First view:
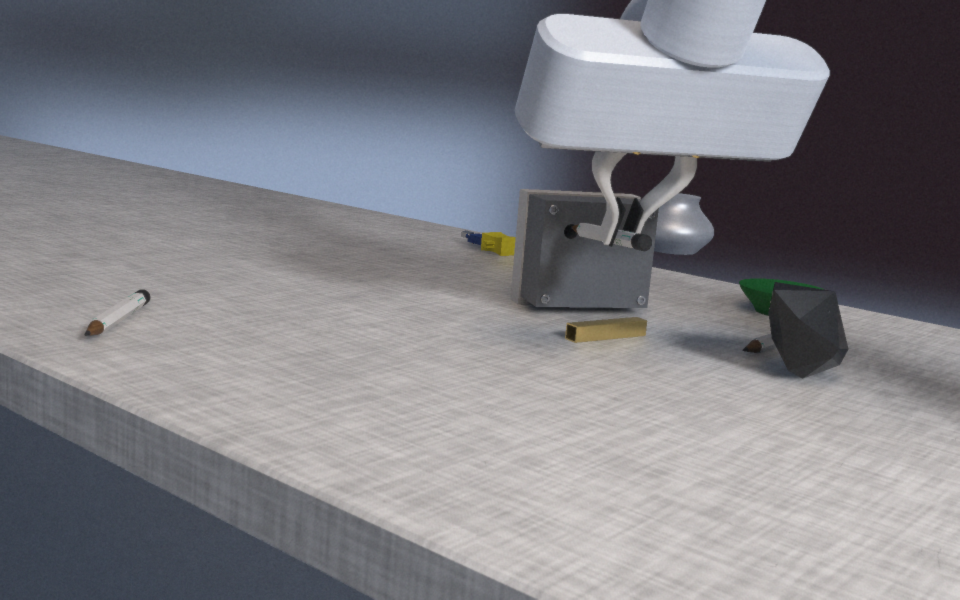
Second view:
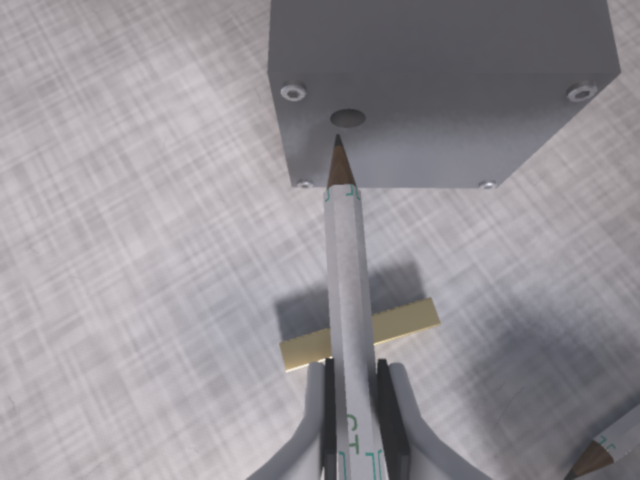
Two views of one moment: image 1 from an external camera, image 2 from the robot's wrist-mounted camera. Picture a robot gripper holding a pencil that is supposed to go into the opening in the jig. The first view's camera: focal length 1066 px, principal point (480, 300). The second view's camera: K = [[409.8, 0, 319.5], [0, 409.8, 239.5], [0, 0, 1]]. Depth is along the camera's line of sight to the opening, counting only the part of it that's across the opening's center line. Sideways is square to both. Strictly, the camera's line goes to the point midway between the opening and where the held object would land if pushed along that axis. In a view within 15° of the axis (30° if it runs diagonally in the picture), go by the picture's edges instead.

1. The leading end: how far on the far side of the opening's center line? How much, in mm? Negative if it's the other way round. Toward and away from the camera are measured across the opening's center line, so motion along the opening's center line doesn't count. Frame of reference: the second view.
-4
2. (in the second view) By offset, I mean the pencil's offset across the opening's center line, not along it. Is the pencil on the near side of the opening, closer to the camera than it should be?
Yes
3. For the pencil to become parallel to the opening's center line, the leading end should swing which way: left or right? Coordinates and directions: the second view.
right
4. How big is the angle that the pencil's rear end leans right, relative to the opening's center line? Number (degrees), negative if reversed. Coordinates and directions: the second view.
4
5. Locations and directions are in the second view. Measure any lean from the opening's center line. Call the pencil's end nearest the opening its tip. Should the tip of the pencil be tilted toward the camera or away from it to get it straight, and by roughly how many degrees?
Toward the camera, 4°
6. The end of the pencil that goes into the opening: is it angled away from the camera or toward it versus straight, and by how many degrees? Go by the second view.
Away from the camera, 4°
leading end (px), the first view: (571, 227)
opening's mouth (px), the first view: (571, 231)
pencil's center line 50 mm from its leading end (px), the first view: (608, 235)
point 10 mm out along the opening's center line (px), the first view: (577, 234)
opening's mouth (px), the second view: (347, 118)
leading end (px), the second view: (337, 134)
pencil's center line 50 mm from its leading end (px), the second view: (352, 335)
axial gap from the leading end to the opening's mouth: 7 mm
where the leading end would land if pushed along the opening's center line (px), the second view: (337, 110)
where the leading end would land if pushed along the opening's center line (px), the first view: (567, 225)
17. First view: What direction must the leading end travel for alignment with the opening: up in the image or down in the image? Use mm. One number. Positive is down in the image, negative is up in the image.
3
